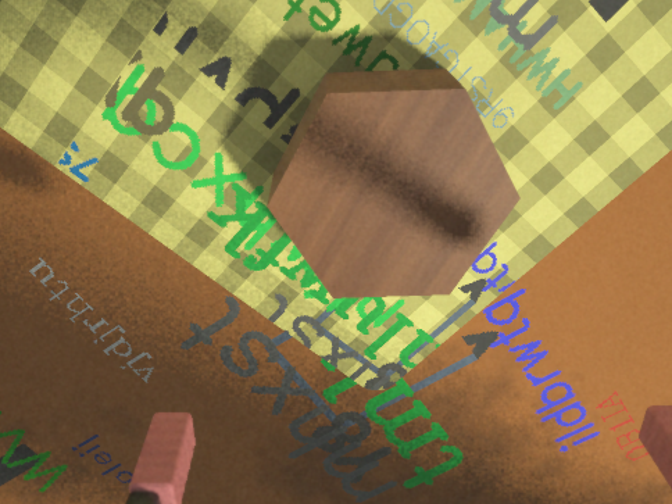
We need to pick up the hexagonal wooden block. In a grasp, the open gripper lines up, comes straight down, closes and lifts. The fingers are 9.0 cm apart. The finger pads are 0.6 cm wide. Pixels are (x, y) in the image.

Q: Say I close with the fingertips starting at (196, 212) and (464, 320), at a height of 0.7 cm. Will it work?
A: No
